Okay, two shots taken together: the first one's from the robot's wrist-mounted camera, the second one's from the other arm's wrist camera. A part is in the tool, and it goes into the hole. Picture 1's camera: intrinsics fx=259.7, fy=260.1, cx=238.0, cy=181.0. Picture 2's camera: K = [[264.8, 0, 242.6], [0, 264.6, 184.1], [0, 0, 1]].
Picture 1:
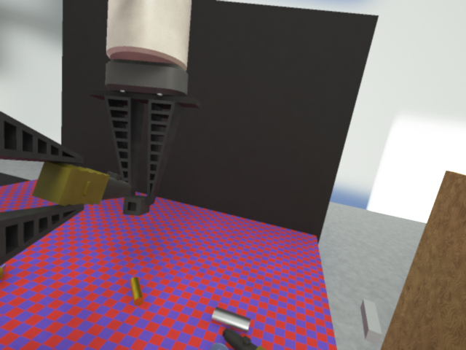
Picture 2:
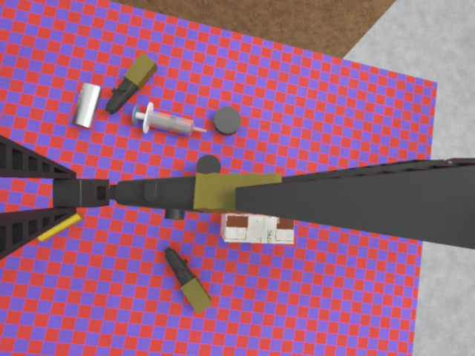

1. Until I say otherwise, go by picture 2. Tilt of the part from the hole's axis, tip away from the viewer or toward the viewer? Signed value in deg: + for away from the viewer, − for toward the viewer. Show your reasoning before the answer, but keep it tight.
If it were straight, the part would be seen about 60° from end-on
It's seen about 54° from end-on
Its rear end leans 60 - 54 = 6° toward the viewer, so its tip points away from the viewer
=> 6
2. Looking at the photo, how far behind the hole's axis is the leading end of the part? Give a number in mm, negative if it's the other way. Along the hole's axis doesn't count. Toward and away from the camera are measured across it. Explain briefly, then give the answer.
Picture 2: tip at [113, 193], hole at [101, 192]
Picture 1: tip at [125, 189], hole at [132, 206]
Let g be the gap along the axis, d the offset away from picture 2's camera, and s the offset downward in picture 2
s ≈ 0.2 mm
In picture 2 it looks 5.5 mm out along the axis: 0.85 g + 0.53 d = 5.5
In picture 1 it looks -15.5 mm across the axis (down is positive): 0.92 d - 0.38 s = -15.5
Solving: g = 16.9 mm, d = -16.8 mm
=> -16.8
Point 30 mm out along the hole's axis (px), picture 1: [116, 210]
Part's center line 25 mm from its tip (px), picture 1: [110, 188]
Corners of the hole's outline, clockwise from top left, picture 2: [97, 186], [105, 185], [105, 199], [97, 200]
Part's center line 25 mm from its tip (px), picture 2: [158, 193]
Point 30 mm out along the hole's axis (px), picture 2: [151, 192]
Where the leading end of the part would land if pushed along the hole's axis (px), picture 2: [82, 193]
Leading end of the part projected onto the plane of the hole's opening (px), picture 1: [133, 188]
